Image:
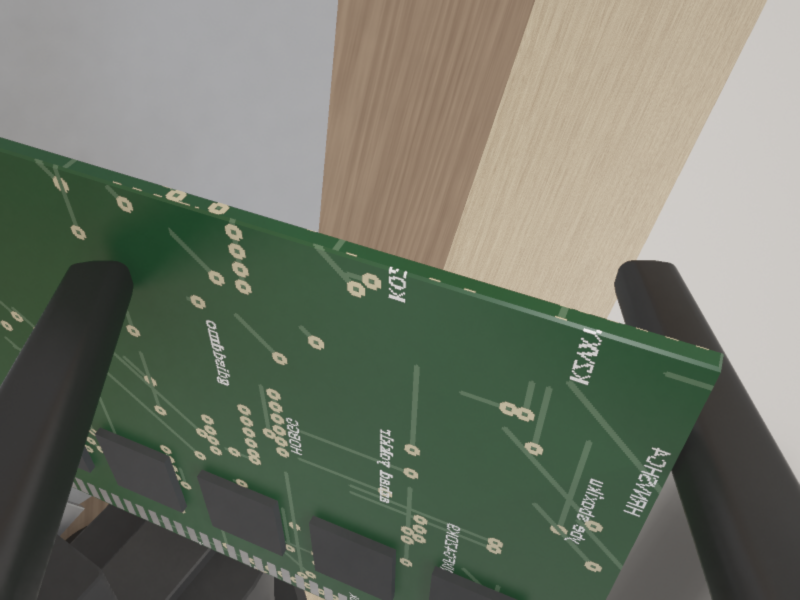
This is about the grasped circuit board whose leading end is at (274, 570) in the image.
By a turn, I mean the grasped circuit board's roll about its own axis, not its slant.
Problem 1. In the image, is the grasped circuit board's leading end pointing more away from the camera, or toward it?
away

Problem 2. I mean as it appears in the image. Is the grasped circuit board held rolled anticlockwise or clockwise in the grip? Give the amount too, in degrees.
25 degrees clockwise

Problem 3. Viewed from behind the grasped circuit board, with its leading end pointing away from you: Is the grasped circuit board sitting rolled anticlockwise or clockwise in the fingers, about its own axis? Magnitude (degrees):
25 degrees clockwise

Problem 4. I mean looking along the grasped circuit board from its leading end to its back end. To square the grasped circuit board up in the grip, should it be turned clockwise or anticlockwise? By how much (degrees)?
25 degrees clockwise

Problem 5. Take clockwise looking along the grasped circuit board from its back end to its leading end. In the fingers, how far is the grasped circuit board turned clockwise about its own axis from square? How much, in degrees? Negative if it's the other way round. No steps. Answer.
25
